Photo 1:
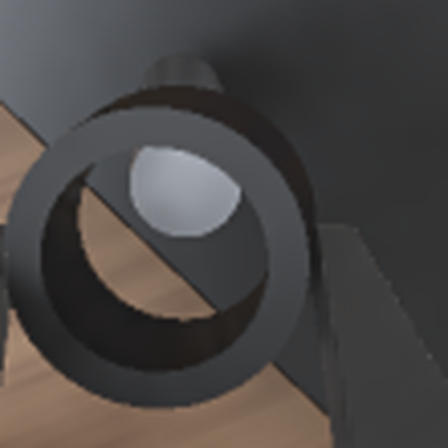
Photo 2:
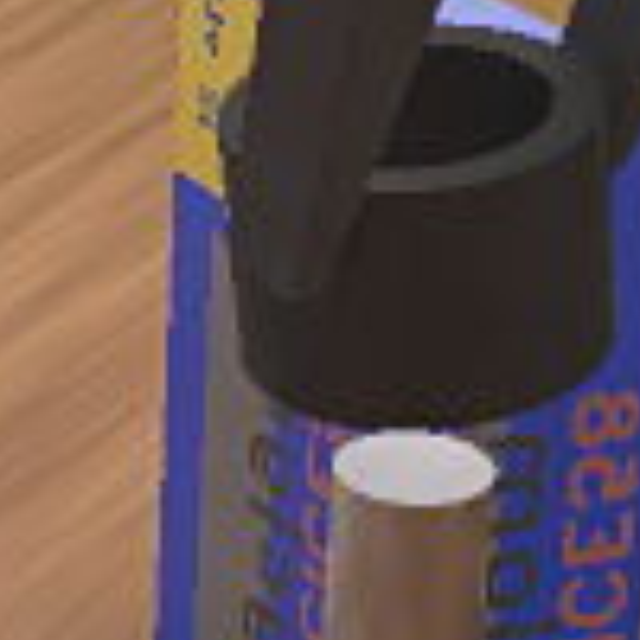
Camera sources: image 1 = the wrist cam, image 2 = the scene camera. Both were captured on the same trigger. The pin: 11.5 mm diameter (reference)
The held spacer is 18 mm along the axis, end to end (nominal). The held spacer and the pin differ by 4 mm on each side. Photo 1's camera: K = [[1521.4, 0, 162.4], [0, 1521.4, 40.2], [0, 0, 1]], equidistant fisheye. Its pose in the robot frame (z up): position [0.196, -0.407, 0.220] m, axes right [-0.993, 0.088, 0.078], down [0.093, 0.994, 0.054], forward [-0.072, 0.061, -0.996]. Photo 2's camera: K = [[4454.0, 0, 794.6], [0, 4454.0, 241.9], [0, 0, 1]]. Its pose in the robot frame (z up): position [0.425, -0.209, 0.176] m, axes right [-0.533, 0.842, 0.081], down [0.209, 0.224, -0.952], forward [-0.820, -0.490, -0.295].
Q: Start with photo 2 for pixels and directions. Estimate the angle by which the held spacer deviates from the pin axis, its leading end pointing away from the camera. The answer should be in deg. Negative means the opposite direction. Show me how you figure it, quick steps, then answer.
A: If it were straight, the held spacer would be seen about 65° from end-on
It's seen about 61° from end-on
Its back end leans 65 - 61 = 4° toward the camera, so its leading end points away from the camera
Answer: 4

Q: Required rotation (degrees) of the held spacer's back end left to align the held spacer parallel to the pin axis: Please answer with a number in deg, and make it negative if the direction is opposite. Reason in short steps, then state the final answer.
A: Leading end at (429, 340)
10 mm back along its center line: (419, 212)
If it were straight, that would be at (438, 208)
The difference has a component of 18.8 px left
At about 14.63 px/mm, that's 18.8 / 14.63 = 1.3 mm
Its back end leans asin(1.3 / 10) = 7° that way, so its leading end points right
Answer: -7

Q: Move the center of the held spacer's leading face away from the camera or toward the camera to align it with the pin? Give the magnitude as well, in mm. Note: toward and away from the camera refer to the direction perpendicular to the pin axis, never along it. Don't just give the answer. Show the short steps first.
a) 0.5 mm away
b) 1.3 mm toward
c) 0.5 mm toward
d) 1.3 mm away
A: Photo 2: leading end at (429, 340), pin at (414, 467)
Photo 1: leading end at (179, 220), pin at (185, 183)
Let g be the gap along the axis, d the offset away from photo 2's camera, and s the offset to the right in photo 2
s ≈ 0.4 mm
In photo 2 it looks 8.9 mm out along the axis: 0.89 g + 0.45 d = 8.9
In photo 1 it looks -0.8 mm across the axis (right is positive): 0.8 d + 0.6 s = -0.8
Solving: g = 10.7 mm, d = -1.3 mm
Answer: d
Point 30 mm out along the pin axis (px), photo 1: (190, 263)
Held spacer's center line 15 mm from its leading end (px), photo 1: (158, 253)
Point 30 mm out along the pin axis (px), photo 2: (441, 74)
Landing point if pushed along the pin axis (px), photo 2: (419, 476)
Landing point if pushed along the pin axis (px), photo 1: (178, 194)
